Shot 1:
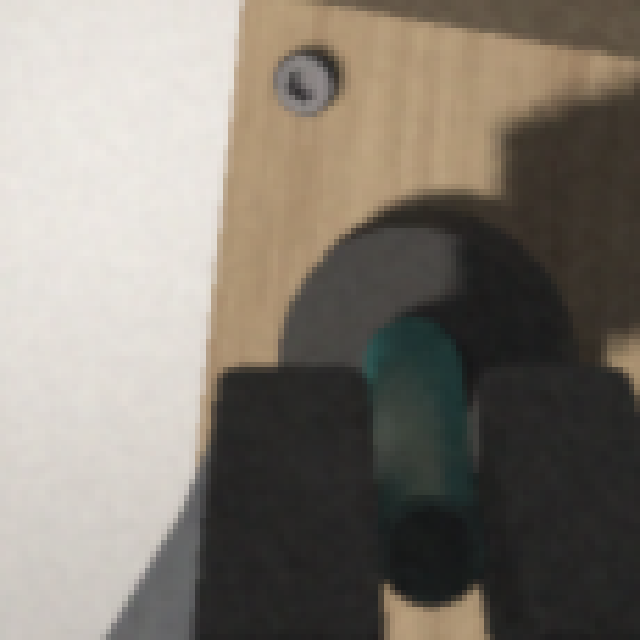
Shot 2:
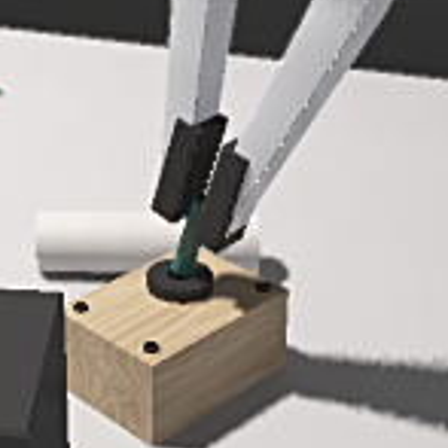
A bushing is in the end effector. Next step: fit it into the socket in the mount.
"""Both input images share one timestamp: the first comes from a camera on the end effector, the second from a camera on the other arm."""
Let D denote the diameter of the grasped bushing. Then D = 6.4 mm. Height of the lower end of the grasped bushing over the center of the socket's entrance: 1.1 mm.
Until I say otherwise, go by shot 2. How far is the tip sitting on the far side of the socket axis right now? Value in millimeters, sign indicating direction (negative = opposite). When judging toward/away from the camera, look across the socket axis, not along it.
1.1
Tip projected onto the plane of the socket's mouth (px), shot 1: (415, 359)
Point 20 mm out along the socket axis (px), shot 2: (180, 214)
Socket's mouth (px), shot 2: (180, 273)
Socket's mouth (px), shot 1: (420, 377)

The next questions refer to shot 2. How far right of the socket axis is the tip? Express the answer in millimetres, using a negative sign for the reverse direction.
0.4
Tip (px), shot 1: (411, 365)

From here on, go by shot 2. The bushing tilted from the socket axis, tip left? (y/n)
Yes

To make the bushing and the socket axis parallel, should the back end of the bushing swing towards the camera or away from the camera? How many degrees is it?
Away, 10 degrees
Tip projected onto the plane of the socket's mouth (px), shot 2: (181, 272)
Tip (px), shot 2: (181, 269)
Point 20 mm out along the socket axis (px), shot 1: (337, 500)
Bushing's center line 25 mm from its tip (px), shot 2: (202, 204)
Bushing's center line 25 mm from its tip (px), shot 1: (430, 534)

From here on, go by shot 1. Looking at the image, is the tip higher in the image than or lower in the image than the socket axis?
Higher
